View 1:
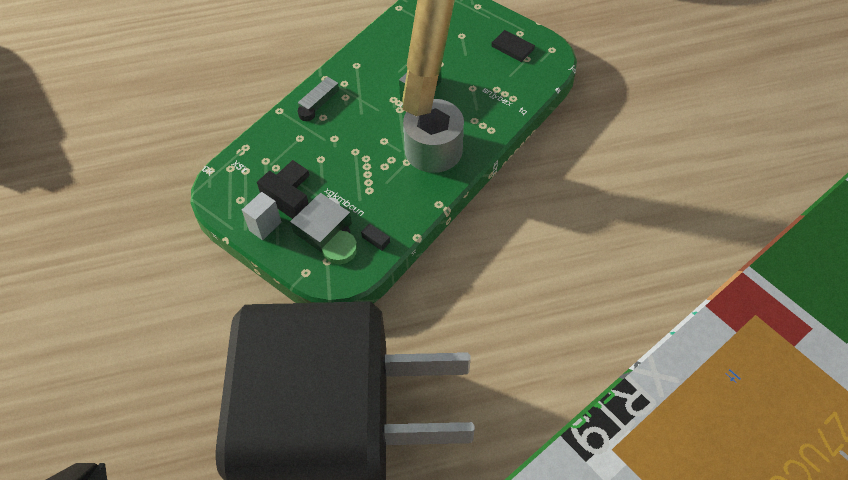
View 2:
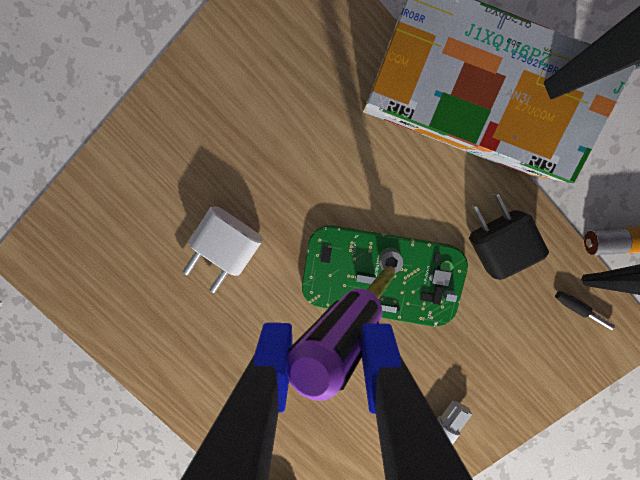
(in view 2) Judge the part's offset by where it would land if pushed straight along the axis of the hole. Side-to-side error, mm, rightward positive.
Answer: -2 mm

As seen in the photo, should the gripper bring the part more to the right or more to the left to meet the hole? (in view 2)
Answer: It should bring it more to the right.

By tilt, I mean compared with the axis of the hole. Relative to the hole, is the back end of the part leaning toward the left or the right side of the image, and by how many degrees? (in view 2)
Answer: Toward the left side, 14.4 degrees

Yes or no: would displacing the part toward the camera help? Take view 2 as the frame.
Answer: Yes

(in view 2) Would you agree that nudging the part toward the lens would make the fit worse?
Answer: No

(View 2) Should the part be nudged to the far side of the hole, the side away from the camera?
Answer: No

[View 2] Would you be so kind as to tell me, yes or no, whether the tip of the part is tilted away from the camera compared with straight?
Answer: Yes

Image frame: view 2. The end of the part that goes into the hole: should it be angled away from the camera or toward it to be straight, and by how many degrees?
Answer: Toward the camera, 7.9°

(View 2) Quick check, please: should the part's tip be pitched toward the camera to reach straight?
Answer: Yes

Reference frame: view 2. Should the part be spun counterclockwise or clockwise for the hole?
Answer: Clockwise
